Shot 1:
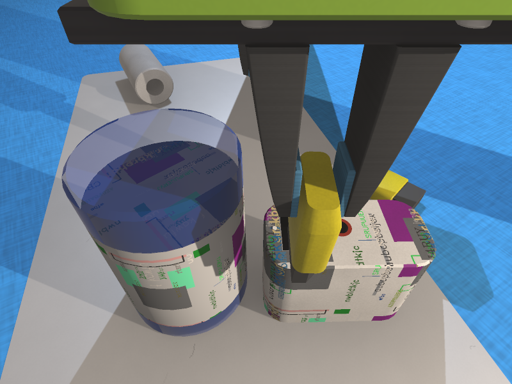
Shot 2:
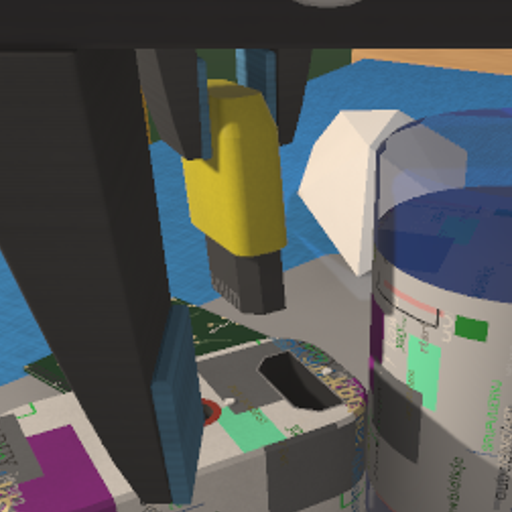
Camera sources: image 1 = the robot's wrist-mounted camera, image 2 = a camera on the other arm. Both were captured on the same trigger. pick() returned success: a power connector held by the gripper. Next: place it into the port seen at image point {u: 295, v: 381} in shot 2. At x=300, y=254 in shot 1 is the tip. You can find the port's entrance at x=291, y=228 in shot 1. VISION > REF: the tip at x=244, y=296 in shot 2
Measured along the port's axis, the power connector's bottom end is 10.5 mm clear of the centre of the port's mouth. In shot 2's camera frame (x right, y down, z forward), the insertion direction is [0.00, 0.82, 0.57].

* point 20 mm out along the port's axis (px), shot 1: x=294, y=197
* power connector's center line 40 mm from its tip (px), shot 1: x=318, y=183
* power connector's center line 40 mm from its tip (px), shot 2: x=221, y=100
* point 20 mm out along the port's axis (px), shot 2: x=293, y=292
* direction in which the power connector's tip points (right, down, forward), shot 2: [0.05, 0.85, 0.53]
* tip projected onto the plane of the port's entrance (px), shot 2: x=247, y=339
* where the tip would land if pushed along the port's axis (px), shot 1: x=298, y=269

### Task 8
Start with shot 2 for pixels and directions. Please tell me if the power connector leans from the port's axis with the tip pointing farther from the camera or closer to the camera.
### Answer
closer

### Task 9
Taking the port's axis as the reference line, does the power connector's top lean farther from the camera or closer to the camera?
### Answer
farther

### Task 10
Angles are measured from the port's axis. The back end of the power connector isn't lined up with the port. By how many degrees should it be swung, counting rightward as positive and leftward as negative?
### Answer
+3°

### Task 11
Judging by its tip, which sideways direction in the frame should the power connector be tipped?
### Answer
Left

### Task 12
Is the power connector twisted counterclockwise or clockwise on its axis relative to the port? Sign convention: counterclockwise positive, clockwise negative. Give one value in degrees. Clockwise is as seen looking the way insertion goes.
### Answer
-1

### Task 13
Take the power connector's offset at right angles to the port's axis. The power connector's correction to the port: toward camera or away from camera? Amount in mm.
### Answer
Toward camera, 19 mm.

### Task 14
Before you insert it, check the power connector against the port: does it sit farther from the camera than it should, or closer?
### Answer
Farther

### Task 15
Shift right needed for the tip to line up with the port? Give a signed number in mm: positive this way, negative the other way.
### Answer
10

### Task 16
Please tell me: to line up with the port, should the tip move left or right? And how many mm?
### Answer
right, 10 mm

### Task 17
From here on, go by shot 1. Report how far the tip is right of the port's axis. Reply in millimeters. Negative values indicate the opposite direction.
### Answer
5

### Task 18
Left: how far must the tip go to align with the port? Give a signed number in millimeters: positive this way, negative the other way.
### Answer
5

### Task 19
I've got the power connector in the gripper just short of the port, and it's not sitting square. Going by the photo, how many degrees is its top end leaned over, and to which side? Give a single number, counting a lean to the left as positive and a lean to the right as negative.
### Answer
-2°

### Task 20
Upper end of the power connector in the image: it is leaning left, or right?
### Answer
right

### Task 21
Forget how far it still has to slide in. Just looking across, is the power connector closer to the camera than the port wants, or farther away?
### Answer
closer

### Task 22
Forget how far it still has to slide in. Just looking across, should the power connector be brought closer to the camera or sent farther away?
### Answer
farther away
